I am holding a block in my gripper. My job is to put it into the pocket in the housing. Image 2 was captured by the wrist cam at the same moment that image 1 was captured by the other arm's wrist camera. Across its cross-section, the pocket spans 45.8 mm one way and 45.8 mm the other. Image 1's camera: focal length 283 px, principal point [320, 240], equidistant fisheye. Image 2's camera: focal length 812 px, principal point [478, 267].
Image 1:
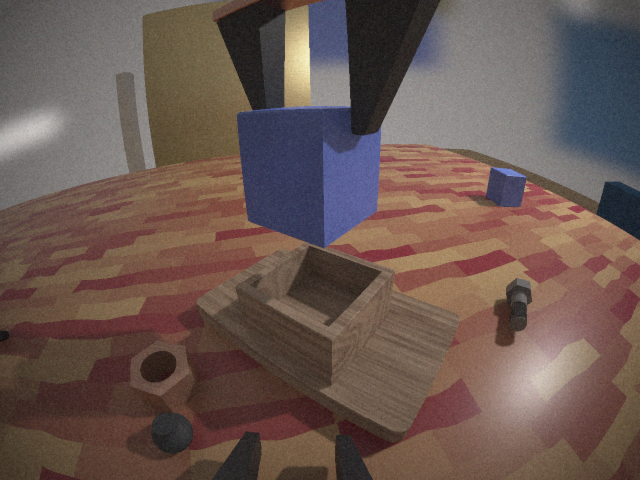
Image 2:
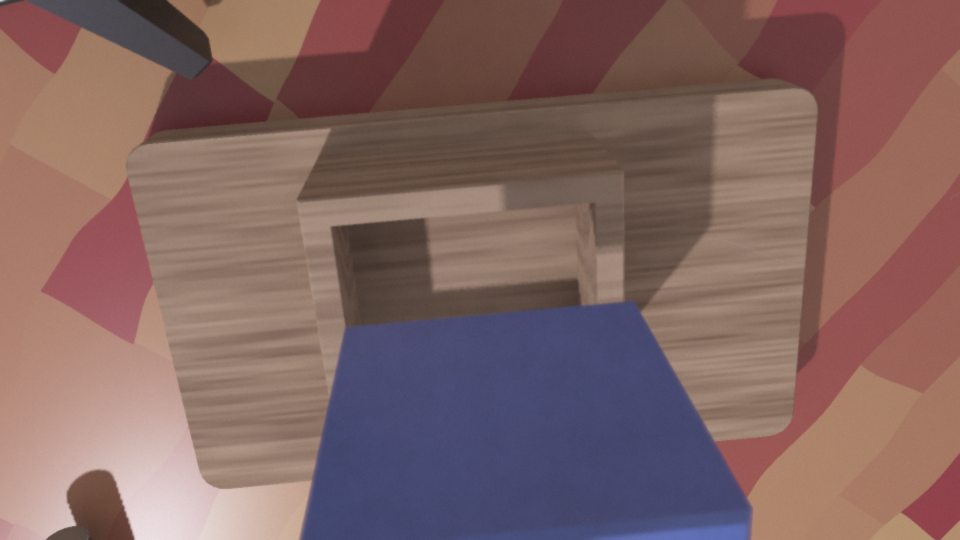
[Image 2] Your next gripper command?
It's lined up and straight, so guide it straight in.
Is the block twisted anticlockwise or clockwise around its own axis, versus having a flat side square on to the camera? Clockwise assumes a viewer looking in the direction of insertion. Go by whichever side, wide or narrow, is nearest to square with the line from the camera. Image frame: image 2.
Clockwise
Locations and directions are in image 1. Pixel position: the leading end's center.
[314, 217]
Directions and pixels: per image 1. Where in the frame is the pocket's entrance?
[317, 278]
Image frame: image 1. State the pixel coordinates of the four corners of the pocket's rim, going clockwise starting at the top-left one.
[249, 284], [309, 245], [382, 271], [328, 326]
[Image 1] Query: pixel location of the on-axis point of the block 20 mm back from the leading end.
[312, 172]
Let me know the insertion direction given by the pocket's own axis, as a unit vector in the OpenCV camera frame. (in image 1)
[0.02, 0.88, 0.47]
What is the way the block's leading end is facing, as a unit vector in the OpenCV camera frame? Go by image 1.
[0.02, 0.88, 0.47]
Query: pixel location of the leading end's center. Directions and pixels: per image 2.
[499, 433]
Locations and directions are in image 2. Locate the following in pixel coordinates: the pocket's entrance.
[473, 333]
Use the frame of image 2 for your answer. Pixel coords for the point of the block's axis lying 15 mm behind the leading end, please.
[508, 497]
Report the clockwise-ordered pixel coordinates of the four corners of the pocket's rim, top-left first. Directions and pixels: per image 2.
[330, 226], [595, 202], [600, 428], [364, 451]
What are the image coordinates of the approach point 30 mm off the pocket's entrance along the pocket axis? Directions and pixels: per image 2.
[484, 423]
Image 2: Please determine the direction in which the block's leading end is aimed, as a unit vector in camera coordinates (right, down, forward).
[-0.06, -0.37, 0.93]
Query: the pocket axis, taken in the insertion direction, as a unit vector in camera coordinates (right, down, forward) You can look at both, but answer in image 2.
[-0.06, -0.37, 0.93]
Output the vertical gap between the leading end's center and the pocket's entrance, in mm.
30.7
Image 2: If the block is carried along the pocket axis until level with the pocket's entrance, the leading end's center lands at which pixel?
[485, 340]
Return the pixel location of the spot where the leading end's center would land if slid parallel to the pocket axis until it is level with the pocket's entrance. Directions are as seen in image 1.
[316, 275]
